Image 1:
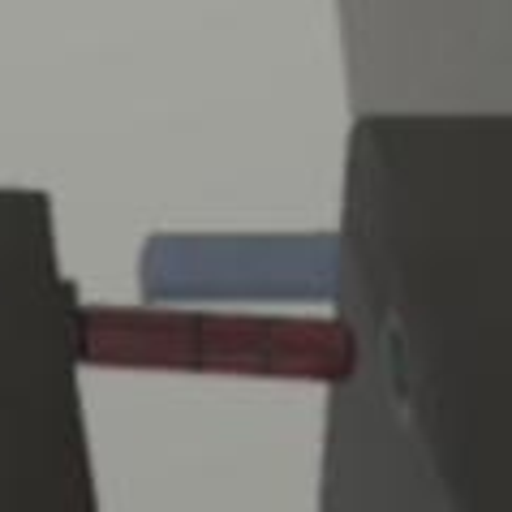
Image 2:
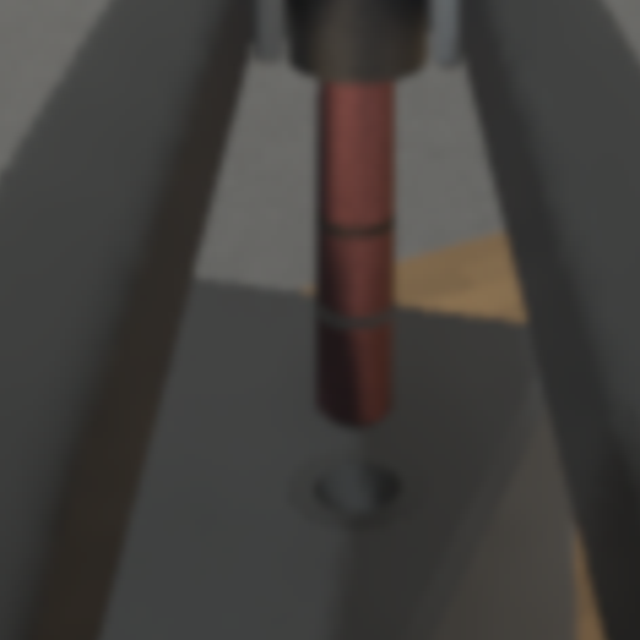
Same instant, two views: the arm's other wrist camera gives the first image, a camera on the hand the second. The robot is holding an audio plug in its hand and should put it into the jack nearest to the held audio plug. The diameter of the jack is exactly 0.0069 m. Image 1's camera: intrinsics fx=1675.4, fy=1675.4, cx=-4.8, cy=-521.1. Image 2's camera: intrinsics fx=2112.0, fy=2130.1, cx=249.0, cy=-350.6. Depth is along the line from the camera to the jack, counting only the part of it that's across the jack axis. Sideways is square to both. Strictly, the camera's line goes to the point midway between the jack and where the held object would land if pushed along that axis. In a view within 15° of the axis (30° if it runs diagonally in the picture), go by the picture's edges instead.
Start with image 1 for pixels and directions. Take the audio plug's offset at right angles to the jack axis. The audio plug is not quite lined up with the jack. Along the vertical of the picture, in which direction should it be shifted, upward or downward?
Downward
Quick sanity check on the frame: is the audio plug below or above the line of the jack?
Above
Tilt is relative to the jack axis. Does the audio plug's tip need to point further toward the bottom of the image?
No
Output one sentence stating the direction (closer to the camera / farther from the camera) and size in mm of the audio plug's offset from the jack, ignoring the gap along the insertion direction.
The audio plug is 2.8 mm farther from the camera.
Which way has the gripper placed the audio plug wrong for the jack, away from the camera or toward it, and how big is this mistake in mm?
Away from the camera, 2.8 mm.
